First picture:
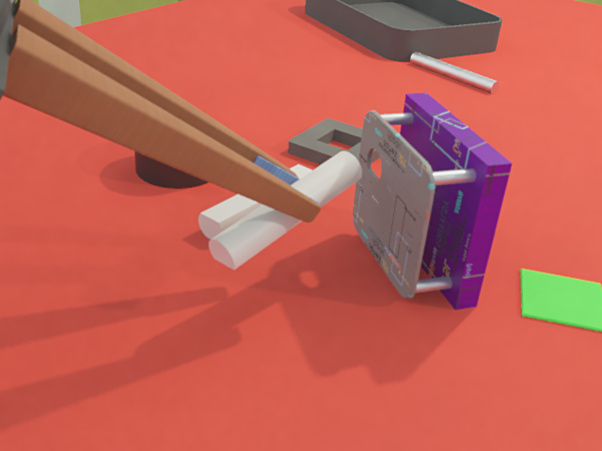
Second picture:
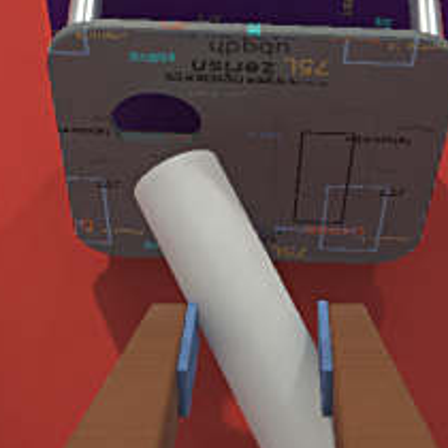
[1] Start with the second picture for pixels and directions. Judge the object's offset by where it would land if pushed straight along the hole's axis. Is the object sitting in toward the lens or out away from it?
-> in
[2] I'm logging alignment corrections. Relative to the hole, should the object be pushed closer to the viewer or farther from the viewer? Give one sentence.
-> It should be pushed farther from the viewer.
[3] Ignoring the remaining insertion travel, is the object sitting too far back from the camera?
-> No.
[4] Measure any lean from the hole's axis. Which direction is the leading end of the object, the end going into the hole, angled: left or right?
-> left
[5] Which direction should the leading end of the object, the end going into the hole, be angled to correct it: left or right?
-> right
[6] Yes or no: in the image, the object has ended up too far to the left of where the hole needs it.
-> No
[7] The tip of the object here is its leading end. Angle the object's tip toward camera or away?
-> away
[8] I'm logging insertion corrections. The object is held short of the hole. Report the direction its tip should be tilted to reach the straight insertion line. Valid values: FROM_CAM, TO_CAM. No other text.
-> FROM_CAM
